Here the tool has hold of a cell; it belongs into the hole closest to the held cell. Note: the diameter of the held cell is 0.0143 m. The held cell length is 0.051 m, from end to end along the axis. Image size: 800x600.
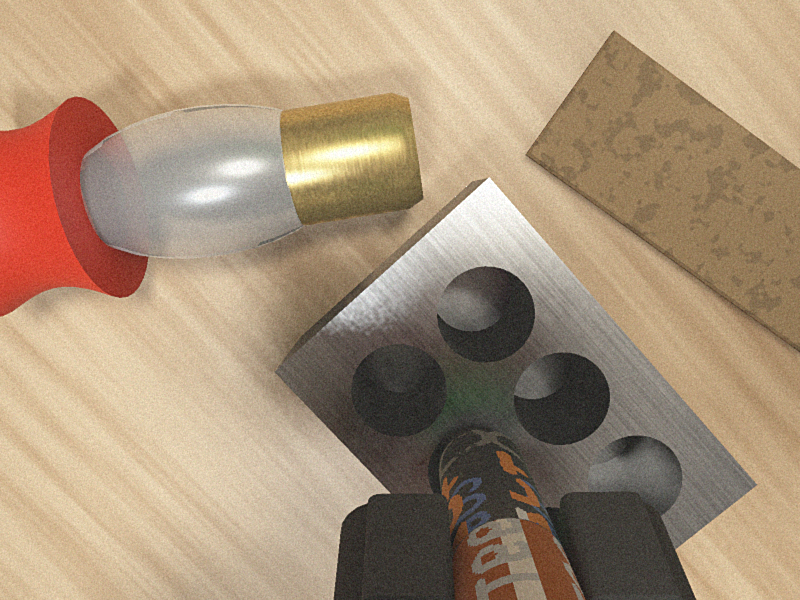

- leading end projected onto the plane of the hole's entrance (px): (478, 456)
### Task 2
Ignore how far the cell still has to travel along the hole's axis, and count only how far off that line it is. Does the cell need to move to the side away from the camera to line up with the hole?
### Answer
Yes
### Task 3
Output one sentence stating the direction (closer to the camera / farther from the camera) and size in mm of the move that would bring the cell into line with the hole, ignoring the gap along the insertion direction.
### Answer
Move it 3 mm farther from the camera.
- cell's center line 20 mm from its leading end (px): (497, 528)
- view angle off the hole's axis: 24°
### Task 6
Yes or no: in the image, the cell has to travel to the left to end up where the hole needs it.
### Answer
Yes
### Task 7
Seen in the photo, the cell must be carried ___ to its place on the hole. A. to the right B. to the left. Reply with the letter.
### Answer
B
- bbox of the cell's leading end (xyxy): [438, 428, 524, 509]
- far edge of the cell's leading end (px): (491, 508)
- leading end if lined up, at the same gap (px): (478, 485)
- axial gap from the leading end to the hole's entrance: 6 mm
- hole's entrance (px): (475, 472)
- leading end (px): (481, 469)
